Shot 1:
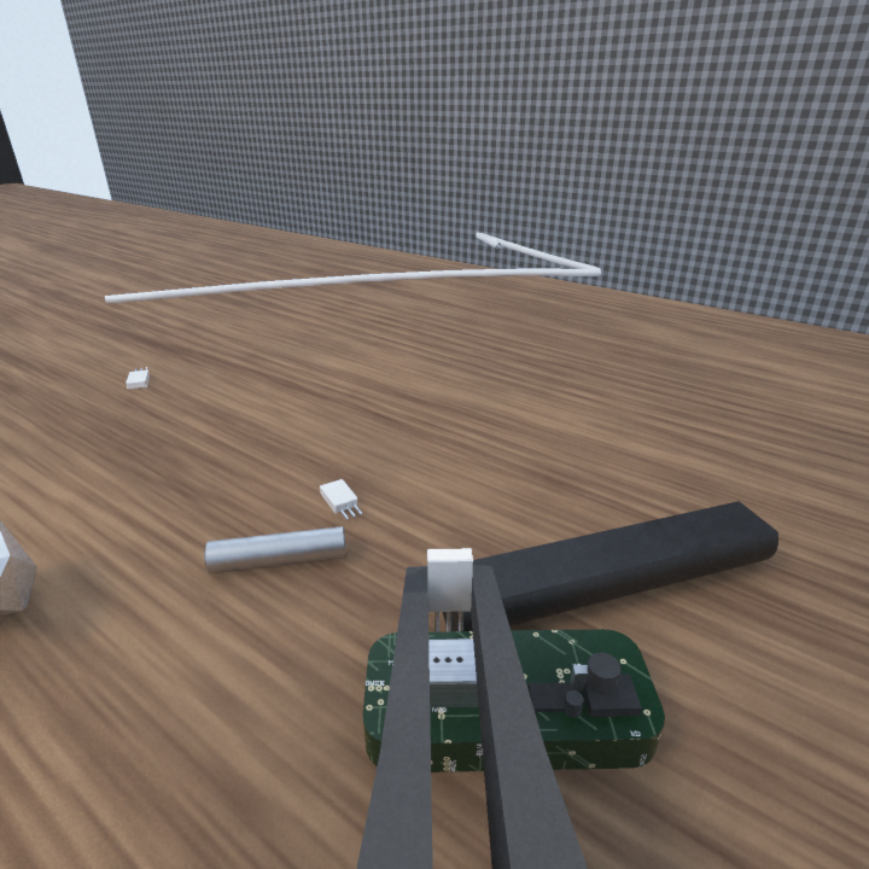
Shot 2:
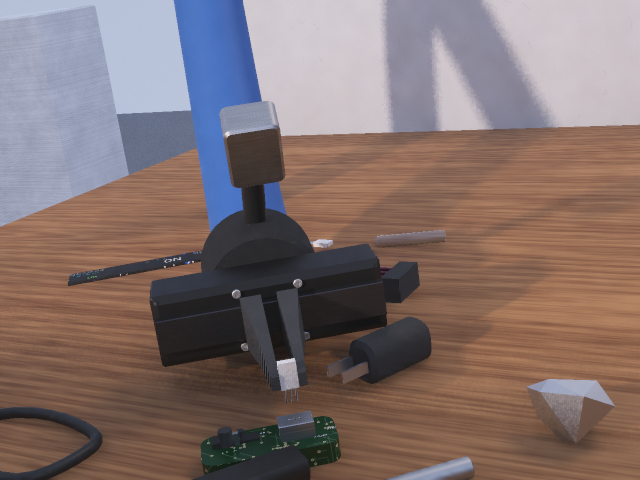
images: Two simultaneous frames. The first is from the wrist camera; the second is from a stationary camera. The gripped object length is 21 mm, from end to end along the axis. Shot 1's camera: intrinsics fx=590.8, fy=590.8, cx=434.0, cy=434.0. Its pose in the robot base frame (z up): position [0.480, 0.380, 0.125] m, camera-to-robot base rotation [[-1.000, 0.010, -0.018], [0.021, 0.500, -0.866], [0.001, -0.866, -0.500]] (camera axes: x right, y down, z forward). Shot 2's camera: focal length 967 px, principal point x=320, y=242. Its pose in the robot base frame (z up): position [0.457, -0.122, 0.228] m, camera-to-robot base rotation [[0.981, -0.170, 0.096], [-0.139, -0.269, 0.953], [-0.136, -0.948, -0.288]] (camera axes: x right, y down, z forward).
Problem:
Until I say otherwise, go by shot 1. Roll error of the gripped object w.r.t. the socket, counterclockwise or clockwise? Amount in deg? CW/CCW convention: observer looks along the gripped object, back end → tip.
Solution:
0°
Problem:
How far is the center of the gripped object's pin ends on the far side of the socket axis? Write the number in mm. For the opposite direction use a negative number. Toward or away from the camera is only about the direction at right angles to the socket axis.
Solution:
0.1
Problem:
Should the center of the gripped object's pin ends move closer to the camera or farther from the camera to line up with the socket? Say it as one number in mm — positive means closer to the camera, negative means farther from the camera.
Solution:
0.1
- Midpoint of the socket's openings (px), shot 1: x=448, y=659
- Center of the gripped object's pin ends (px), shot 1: x=448, y=630
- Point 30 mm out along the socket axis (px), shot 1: x=450, y=554
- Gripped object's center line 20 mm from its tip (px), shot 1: x=449, y=558
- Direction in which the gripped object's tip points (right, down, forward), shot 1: [0.00, 0.87, 0.50]
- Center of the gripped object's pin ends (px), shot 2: x=292, y=401
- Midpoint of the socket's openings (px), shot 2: x=295, y=418
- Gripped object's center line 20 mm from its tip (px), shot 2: x=286, y=362
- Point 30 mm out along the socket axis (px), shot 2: x=285, y=360
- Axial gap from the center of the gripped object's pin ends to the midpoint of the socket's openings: 9.0 mm
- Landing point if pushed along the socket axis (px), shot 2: x=295, y=418
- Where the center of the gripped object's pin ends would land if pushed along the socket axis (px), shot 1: x=448, y=659
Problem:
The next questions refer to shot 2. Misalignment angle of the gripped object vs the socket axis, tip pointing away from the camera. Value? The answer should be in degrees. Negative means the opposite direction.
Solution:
0
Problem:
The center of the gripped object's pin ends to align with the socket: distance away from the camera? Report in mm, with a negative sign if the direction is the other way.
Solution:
0.1
